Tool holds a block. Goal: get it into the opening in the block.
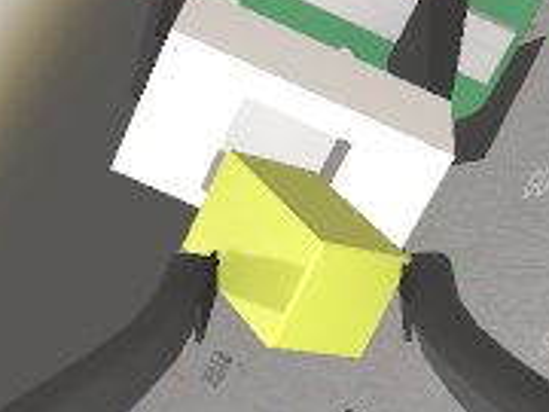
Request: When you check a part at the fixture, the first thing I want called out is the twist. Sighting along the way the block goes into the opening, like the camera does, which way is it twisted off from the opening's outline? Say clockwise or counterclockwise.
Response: clockwise
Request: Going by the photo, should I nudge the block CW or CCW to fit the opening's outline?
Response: Nudge it 3.8° CCW.
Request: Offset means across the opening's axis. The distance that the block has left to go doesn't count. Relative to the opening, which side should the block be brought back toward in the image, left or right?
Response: Right
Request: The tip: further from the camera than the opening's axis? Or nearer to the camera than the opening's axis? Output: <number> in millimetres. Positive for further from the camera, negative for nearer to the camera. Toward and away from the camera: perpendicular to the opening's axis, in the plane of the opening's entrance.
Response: -0.1
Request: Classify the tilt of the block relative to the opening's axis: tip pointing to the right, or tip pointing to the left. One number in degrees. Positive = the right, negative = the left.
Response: -33.3
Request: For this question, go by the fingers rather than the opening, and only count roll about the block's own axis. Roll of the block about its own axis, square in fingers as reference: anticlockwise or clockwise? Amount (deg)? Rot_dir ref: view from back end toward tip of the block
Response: Clockwise, 30.9°
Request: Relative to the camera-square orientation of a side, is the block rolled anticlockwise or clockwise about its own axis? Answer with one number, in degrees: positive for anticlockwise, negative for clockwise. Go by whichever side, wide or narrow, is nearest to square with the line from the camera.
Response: +26.9
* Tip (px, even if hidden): [248, 206]
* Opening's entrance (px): [274, 166]
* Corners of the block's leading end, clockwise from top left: [227, 151], [308, 171], [267, 257], [186, 241]
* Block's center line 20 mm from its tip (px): [307, 268]
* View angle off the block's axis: 40.9°
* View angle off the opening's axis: 28.4°
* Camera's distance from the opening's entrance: 21.3 cm
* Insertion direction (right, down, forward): [0.03, -0.40, 0.91]
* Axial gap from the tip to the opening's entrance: 15.7 mm
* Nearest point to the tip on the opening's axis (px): [265, 210]
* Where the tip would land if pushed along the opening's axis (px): [258, 162]
